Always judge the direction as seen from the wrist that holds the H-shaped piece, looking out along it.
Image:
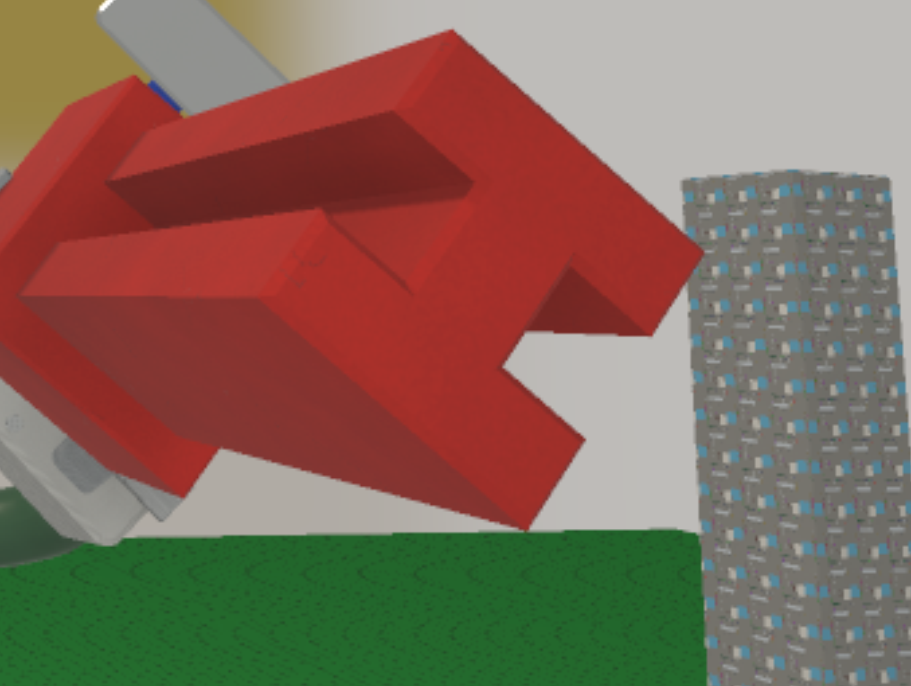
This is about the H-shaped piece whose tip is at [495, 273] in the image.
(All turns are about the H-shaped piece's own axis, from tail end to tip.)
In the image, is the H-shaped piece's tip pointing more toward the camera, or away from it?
Toward

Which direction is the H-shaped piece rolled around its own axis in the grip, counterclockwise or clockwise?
Clockwise
